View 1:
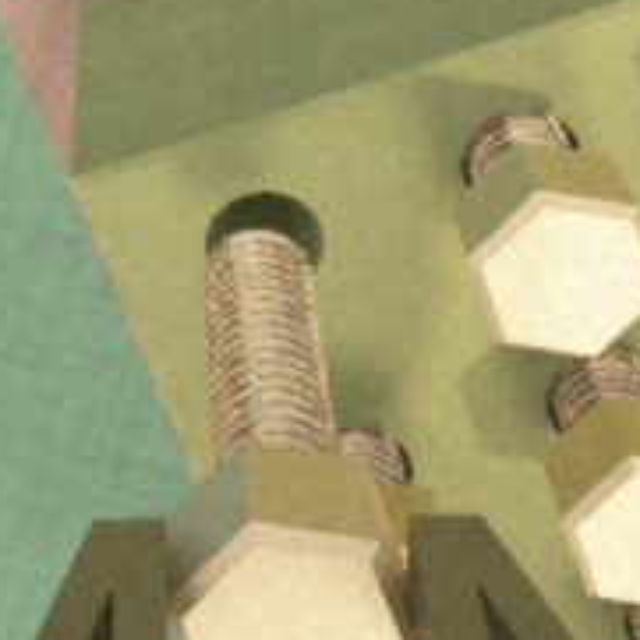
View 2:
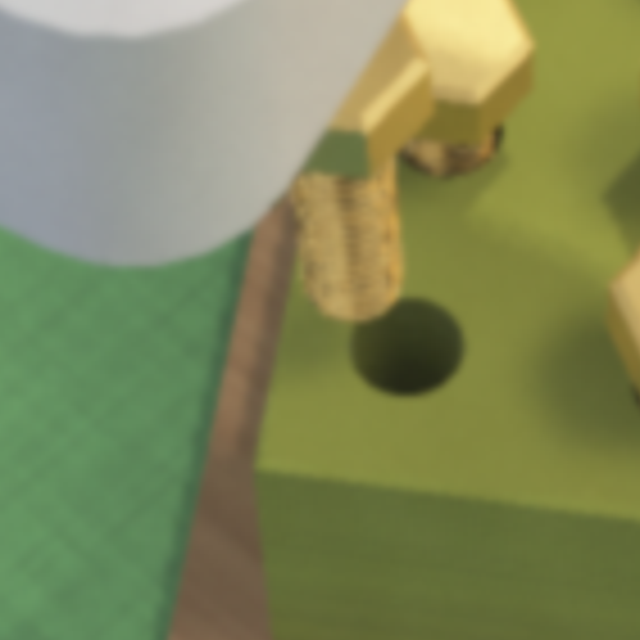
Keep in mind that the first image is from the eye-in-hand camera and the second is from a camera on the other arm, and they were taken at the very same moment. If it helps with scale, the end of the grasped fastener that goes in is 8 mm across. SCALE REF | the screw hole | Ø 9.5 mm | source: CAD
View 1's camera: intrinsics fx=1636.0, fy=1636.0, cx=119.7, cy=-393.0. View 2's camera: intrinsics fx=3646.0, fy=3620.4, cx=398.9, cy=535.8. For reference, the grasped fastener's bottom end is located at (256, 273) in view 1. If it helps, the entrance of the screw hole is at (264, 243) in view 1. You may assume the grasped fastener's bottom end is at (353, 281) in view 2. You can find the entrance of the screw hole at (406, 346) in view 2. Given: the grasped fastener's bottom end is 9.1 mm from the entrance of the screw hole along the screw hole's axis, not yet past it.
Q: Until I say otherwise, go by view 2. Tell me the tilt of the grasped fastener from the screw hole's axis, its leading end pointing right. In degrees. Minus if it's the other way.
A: 1
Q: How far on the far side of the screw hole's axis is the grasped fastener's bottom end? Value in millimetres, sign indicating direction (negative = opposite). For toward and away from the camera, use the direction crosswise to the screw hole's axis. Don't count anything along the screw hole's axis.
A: 0.9
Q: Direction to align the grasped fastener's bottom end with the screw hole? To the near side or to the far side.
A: Near side
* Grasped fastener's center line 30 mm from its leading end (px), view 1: (290, 605)
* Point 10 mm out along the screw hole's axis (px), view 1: (275, 327)
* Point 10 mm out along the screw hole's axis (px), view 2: (404, 282)
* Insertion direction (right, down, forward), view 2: [0.02, 0.46, 0.89]
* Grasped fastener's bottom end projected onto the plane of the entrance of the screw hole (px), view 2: (356, 339)
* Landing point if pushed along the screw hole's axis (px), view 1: (248, 200)
